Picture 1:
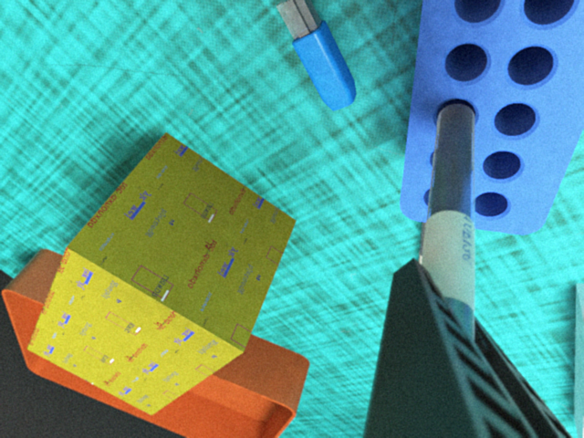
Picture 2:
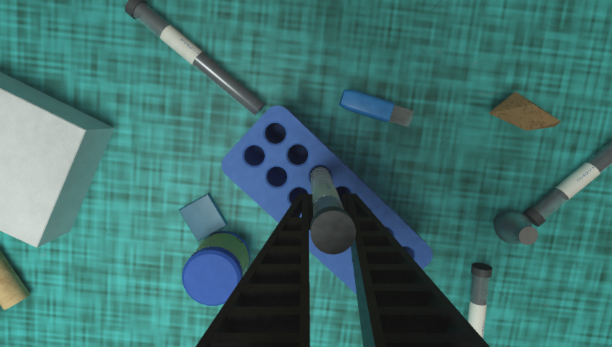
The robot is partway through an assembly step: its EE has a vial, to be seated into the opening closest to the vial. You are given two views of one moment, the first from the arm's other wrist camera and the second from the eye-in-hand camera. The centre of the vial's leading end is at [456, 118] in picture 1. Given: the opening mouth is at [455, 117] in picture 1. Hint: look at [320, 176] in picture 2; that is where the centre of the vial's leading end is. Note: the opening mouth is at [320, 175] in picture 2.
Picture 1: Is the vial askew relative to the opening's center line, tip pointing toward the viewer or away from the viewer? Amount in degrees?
0.2° toward
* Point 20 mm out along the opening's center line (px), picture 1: [453, 150]
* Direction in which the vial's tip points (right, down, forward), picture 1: [0.28, -0.67, 0.69]
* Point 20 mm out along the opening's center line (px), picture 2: [321, 181]
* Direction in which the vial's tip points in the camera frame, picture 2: [0.00, -0.15, 0.99]
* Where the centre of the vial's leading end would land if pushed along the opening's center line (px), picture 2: [320, 176]
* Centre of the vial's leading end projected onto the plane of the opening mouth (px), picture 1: [456, 116]

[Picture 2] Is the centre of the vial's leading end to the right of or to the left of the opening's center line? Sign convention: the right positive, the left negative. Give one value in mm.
0.0

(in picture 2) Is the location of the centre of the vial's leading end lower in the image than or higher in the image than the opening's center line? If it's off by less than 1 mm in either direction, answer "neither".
neither
